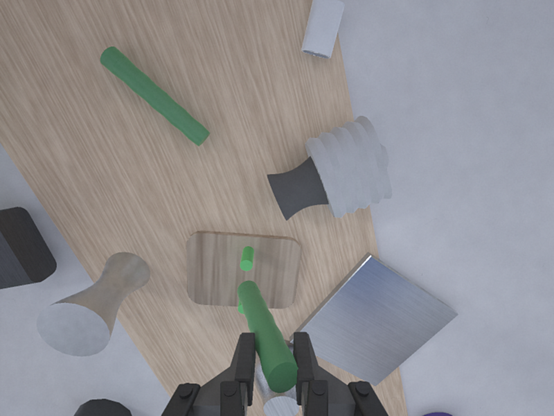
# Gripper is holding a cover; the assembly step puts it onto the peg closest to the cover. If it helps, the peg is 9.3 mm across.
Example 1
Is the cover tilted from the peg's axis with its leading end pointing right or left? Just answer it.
left
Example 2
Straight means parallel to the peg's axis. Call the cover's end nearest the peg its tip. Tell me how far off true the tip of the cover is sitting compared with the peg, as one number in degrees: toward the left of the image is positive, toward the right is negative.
13°
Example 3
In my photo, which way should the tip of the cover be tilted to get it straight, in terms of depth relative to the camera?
Toward the camera
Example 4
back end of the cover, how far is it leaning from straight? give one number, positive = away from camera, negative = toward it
-14°
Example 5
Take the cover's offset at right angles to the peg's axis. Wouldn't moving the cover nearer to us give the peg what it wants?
Yes
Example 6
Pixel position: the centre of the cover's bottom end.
[247, 290]
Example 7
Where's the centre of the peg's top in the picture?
[246, 265]
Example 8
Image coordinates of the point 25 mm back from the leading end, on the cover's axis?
[256, 310]
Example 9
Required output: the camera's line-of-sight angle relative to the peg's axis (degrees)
33
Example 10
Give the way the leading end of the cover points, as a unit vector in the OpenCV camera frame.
[-0.29, -0.14, 0.95]
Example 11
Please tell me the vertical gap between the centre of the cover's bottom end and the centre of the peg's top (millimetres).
25
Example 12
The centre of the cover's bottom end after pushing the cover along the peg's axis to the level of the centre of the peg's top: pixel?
[250, 268]
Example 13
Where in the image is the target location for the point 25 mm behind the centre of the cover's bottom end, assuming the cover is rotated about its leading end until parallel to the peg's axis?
[244, 320]
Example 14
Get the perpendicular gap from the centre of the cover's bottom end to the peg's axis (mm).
4
